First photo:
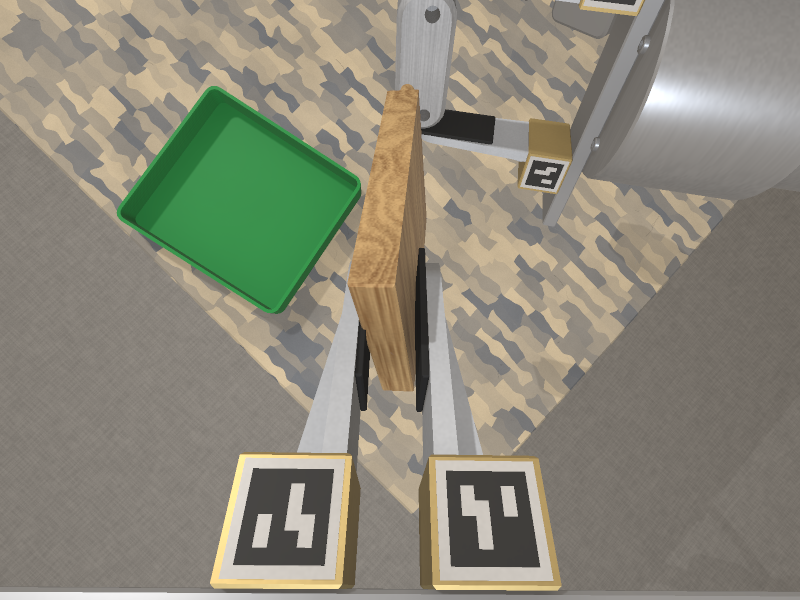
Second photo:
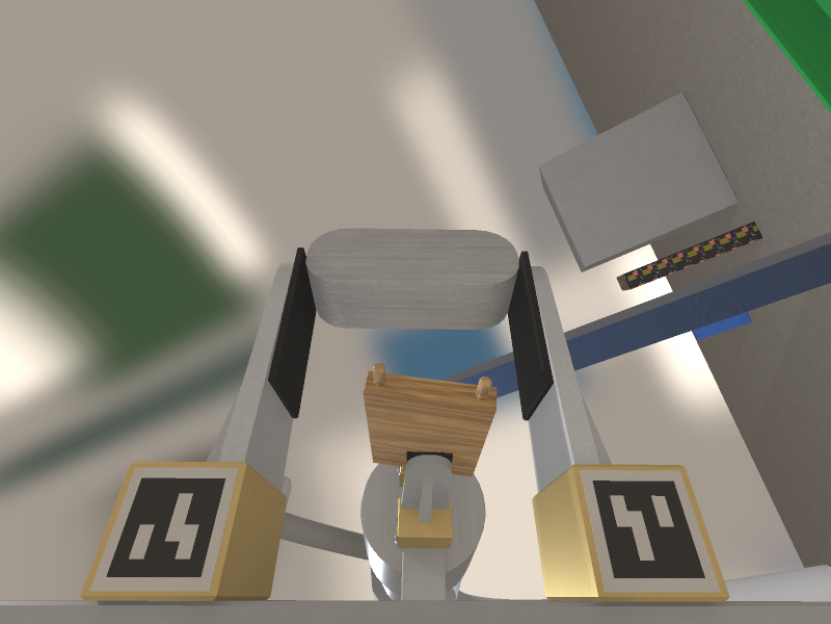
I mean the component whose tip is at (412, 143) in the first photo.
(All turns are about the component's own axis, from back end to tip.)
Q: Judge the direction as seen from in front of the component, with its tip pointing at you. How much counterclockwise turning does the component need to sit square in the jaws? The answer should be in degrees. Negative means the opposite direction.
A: 7

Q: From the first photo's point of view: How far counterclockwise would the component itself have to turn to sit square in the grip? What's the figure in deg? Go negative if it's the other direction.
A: -7
